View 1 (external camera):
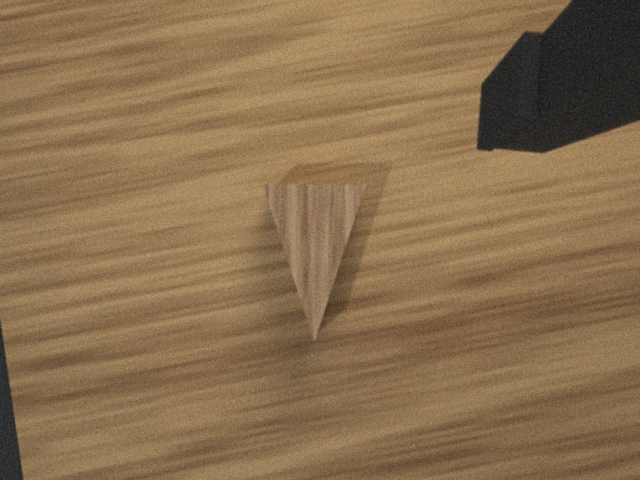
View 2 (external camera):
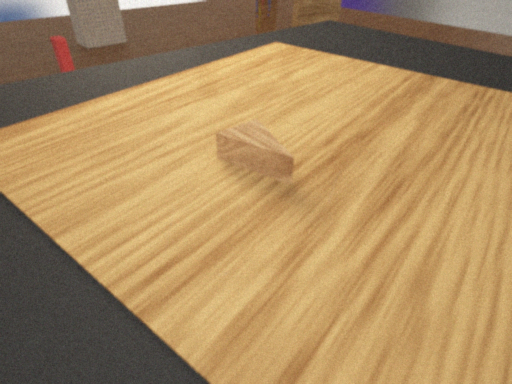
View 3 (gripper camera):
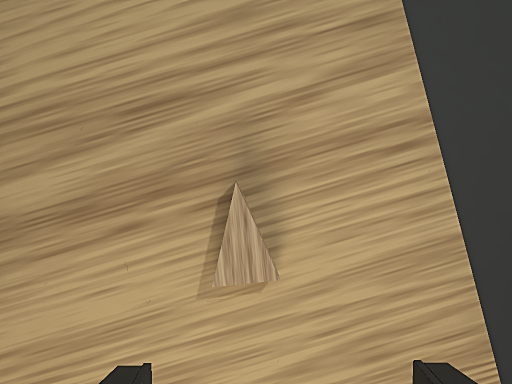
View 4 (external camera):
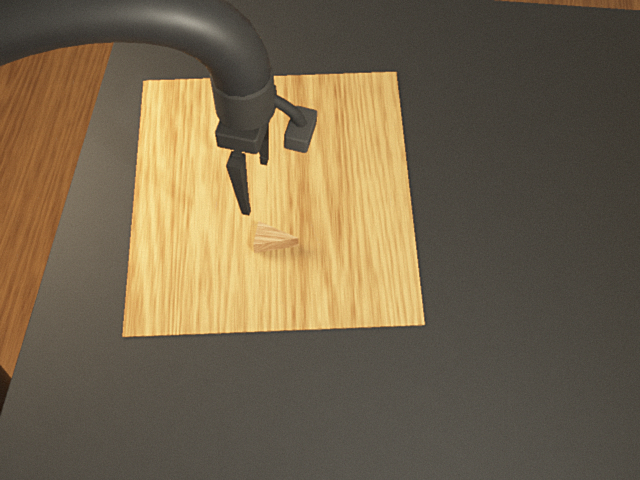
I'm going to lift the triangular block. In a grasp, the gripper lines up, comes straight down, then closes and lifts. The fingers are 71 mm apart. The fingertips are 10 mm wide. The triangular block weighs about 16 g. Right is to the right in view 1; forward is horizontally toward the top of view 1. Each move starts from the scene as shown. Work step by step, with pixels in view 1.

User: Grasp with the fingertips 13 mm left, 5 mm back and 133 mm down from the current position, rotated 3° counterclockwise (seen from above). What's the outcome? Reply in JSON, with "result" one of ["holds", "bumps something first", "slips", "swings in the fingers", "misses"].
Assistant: Open fingertips: [162, 223] and [342, 232]
Their height above the table: 20 mm
Way in: a finger hits the triangular block at [347, 239].
Answer: {"result": "bumps something first"}

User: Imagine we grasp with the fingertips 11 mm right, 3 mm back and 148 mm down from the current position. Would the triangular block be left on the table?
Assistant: Open fingertips: [229, 217] and [397, 233]
Their height above the table: 5 mm
Way in: clear.
The fingers overlap it by 18 mm from their tips.
Width at the pads: 33 mm
Once gripped, the pads press on it about 20° from head-on.
Weight: about 16 g
Center of mass: [314, 238], 6 mm horizontally from the middle of where it's gripped
The pads can hold that.
Answer: No.

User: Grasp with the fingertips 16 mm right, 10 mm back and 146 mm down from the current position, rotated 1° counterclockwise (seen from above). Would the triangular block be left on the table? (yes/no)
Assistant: Open fingertips: [240, 235] and [410, 249]
Their height above the table: 7 mm
Way in: clear.
The fingers overlap it by 15 mm from their tips.
Width at the pads: 28 mm
Once gripped, the pads press on it about 20° from head-on.
Weight: about 16 g
Center of mass: [314, 238], 1 mm horizontally from the middle of where it's gripped
The pads can hold that.
Answer: no

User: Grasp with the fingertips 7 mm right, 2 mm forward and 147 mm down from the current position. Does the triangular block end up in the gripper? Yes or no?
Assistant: Open fingertips: [220, 205] and [389, 221]
Their height above the table: 6 mm
Way in: clear.
The fingers overlap it by 16 mm from their tips.
Width at the pads: 37 mm
Once gripped, the pads press on it about 20° from head-on.
Weight: about 16 g
Center of mass: [314, 238], 11 mm horizontally from the middle of where it's gripped
The pads can hold that.
Answer: Yes
